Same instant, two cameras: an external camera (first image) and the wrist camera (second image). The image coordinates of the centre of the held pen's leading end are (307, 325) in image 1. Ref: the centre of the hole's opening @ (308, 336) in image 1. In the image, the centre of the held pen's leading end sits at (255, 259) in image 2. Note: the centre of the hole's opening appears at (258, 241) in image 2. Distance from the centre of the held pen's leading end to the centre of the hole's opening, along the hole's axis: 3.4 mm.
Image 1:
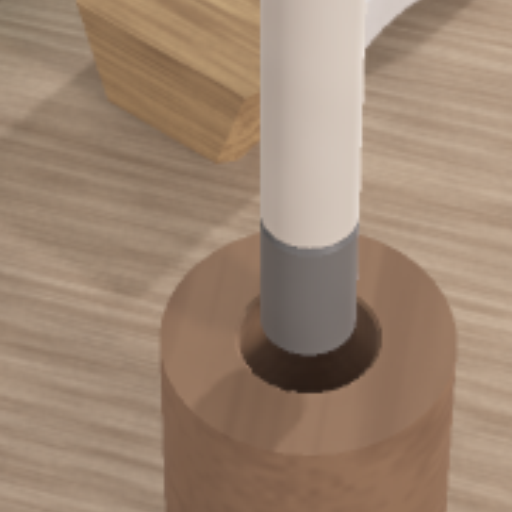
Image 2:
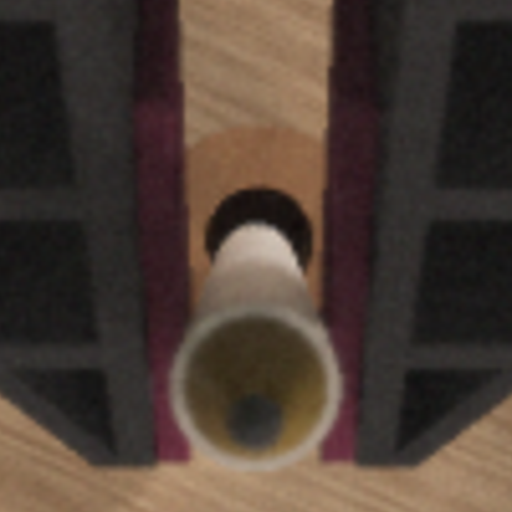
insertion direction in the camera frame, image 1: [0.00, 0.78, 0.63]
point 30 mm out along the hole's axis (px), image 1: (312, 87)
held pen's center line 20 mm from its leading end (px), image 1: (310, 160)

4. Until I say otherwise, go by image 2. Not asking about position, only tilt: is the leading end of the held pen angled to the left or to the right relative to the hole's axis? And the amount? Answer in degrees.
0.0°

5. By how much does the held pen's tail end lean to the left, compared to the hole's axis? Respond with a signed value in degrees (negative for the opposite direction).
0.0
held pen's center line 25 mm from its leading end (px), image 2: (255, 272)

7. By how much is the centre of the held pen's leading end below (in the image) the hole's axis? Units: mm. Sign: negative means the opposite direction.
2

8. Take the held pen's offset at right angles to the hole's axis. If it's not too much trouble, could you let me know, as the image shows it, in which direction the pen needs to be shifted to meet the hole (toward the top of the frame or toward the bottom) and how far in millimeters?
Toward the top of the frame, 2 mm
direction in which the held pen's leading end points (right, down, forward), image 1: [0.00, 0.78, 0.63]
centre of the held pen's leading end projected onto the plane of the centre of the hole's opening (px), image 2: (255, 257)
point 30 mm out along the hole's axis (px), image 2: (259, 254)
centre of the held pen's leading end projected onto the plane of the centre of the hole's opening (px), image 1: (307, 352)
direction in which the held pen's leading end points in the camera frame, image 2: [0.00, -0.15, 0.99]
